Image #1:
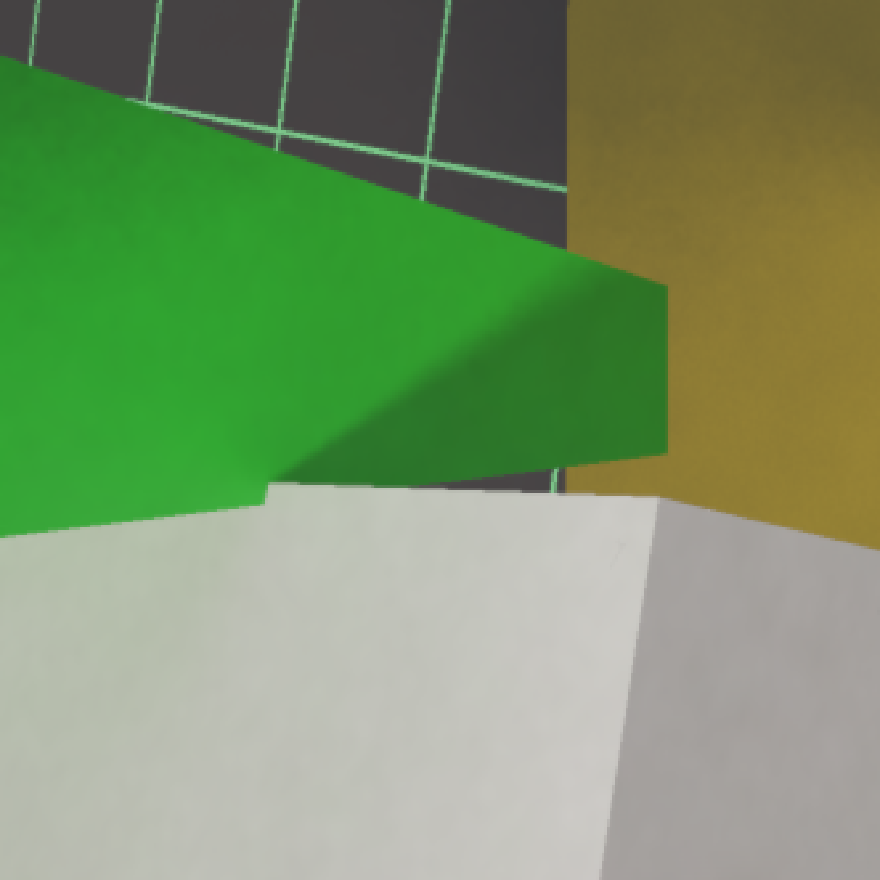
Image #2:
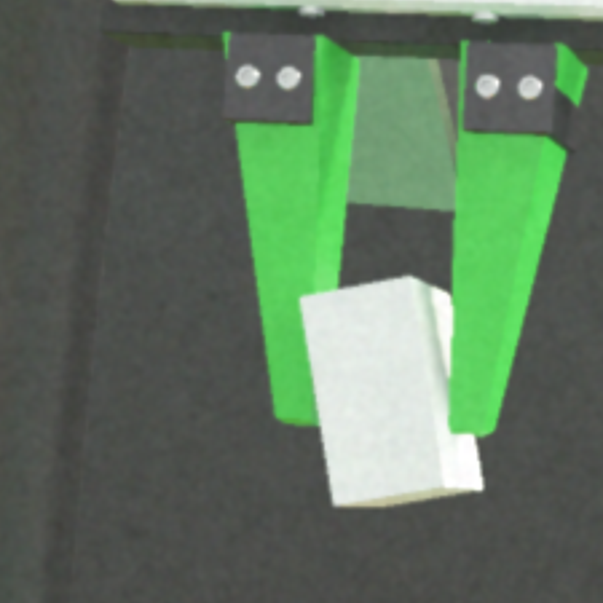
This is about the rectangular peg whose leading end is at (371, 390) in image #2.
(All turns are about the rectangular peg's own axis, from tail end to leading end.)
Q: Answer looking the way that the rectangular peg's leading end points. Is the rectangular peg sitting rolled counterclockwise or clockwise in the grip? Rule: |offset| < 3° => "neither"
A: Clockwise
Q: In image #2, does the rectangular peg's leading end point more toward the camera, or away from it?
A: Toward
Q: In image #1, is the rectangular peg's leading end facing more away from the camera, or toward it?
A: Away
